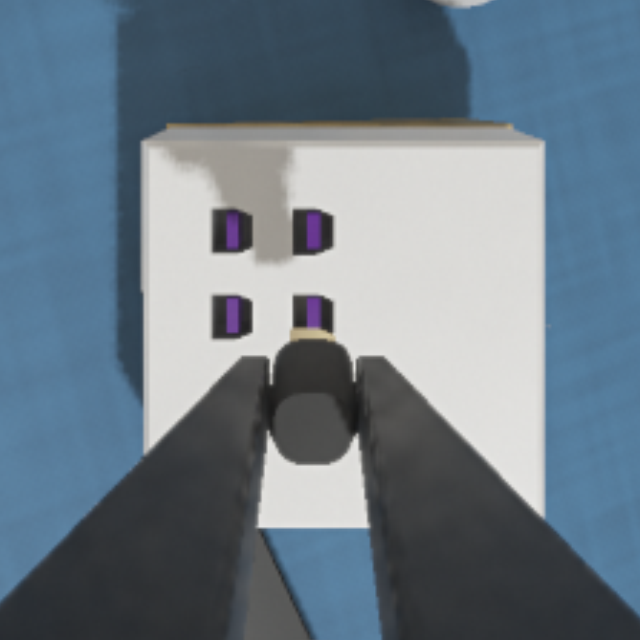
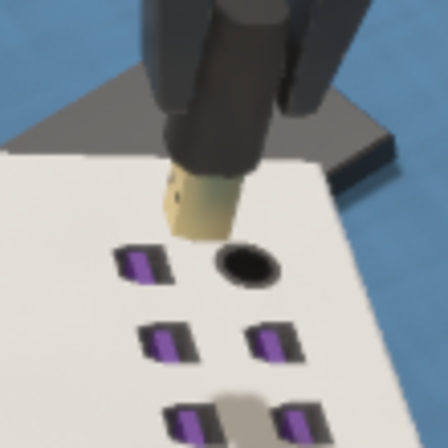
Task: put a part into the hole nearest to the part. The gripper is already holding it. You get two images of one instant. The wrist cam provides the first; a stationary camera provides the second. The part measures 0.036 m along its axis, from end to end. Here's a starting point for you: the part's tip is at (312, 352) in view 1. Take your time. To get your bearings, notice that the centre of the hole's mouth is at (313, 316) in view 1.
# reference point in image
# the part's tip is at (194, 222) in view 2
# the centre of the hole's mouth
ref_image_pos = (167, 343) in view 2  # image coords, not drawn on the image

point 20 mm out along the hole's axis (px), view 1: (313, 346)
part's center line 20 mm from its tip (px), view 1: (312, 390)
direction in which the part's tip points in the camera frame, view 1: [0.00, 0.00, 1.00]
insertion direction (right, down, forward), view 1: [0.00, 0.00, 1.00]
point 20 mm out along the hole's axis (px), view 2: (194, 229)
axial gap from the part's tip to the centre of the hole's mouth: 20.4 mm
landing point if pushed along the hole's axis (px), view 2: (166, 338)
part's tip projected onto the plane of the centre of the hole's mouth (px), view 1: (313, 321)
